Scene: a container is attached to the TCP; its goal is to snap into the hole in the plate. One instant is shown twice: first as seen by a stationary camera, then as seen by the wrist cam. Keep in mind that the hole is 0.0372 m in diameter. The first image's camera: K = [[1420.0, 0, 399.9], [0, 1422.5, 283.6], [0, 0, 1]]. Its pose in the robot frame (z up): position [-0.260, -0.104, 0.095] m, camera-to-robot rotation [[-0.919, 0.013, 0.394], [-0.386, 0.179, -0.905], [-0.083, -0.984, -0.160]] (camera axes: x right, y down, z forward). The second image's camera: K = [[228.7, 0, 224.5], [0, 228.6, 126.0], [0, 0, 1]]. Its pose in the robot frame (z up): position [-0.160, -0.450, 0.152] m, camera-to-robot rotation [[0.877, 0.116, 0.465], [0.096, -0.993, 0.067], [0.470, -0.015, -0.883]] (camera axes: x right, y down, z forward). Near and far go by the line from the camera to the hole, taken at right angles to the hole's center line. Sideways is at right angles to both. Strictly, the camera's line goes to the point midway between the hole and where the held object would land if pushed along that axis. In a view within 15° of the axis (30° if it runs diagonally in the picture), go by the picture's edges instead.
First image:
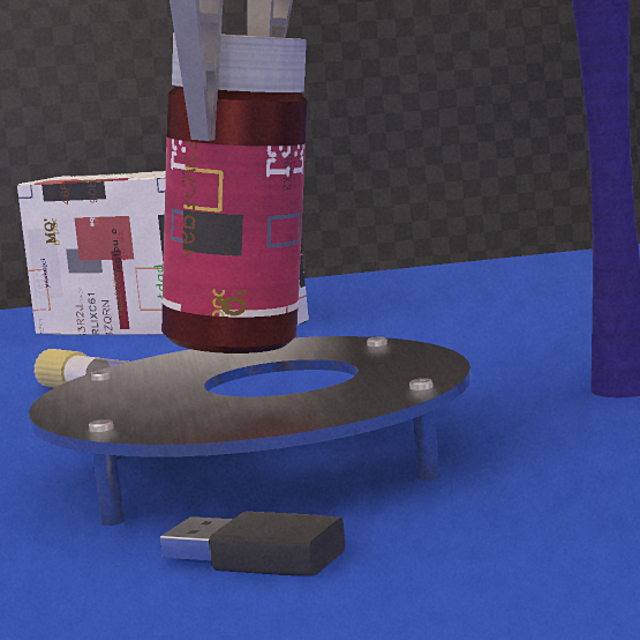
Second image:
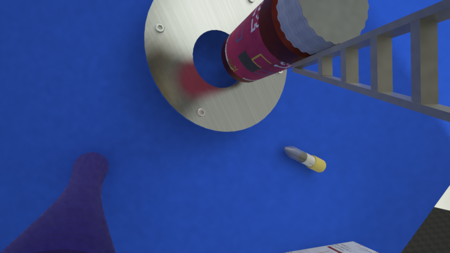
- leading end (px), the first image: x=229, y=339
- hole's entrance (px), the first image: x=281, y=377
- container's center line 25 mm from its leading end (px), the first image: x=232, y=237
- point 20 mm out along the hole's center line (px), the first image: x=273, y=295
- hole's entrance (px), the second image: x=220, y=59
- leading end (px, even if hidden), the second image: x=244, y=57
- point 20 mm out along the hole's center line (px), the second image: x=236, y=49
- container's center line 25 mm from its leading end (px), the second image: x=264, y=44
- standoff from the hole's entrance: 9.5 mm
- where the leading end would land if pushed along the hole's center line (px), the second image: x=236, y=61
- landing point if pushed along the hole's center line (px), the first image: x=233, y=378
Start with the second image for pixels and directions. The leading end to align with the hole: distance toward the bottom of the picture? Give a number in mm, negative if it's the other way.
-6.5
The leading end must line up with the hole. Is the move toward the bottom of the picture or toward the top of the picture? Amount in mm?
up, 6.5 mm
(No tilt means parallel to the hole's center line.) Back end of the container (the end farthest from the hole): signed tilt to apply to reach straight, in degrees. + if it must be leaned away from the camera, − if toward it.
7°
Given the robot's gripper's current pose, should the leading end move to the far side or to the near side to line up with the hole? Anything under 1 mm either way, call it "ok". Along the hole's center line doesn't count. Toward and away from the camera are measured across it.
near side
